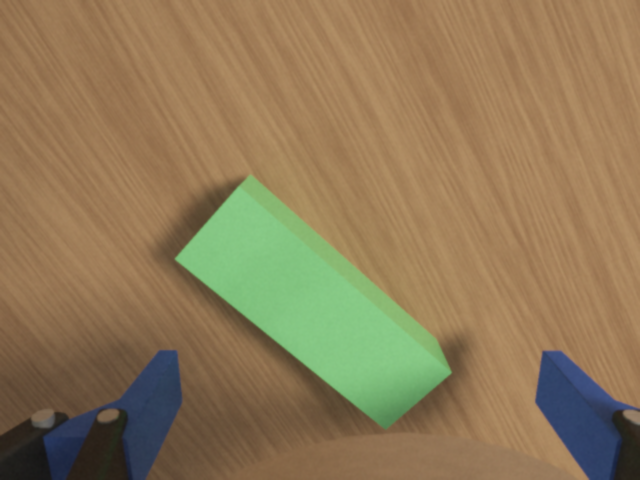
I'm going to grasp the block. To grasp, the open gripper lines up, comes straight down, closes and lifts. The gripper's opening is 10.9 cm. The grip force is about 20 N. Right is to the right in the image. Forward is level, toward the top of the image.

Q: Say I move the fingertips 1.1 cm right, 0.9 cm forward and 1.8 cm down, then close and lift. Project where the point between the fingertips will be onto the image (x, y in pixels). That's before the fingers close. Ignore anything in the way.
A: [388, 324]

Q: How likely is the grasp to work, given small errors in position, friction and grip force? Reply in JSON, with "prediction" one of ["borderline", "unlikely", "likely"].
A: {"prediction": "likely"}

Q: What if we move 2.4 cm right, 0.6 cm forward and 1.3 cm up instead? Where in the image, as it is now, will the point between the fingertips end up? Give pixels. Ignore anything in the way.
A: [449, 385]
